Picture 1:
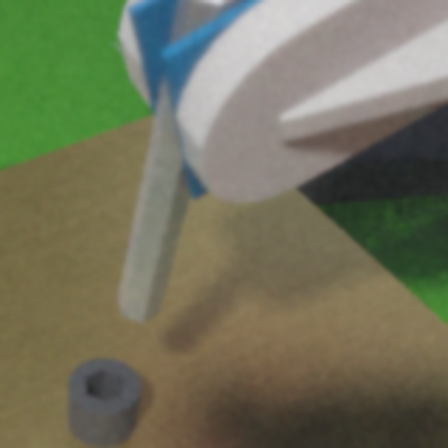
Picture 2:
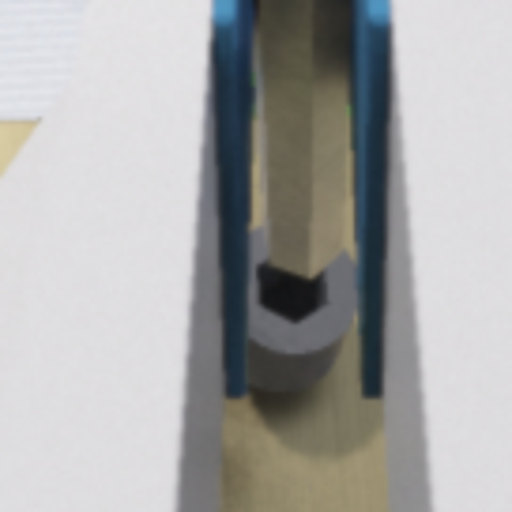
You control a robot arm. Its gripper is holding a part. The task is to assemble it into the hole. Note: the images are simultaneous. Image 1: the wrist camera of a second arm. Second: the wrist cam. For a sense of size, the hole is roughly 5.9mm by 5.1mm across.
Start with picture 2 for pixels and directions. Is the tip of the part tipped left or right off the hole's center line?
Right

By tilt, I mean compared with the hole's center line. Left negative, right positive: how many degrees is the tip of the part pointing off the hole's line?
8°

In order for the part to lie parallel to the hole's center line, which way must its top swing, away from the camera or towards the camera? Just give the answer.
Away

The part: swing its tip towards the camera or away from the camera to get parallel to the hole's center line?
Towards

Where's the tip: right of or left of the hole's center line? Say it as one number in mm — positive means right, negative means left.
0

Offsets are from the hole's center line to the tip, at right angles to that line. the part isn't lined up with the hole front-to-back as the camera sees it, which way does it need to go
back, away from the camera

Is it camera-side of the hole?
Yes.

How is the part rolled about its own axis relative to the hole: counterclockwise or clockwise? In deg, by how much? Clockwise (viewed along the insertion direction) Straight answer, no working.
6° counterclockwise

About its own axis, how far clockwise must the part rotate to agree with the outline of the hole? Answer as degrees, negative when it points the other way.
6
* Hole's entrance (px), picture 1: (104, 385)
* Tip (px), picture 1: (138, 306)
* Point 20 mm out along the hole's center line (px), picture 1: (112, 278)
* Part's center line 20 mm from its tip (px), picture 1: (165, 192)
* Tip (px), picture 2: (302, 240)
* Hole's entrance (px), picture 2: (292, 284)
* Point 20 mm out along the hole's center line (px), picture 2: (333, 158)
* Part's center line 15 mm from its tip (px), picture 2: (302, 130)
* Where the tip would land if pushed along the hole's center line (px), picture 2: (274, 328)
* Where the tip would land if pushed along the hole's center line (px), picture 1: (130, 383)

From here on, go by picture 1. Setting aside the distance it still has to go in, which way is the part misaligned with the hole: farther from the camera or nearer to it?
Farther

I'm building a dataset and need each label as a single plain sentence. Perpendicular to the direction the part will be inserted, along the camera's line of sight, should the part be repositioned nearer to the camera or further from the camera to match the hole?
It should be repositioned nearer to the camera.
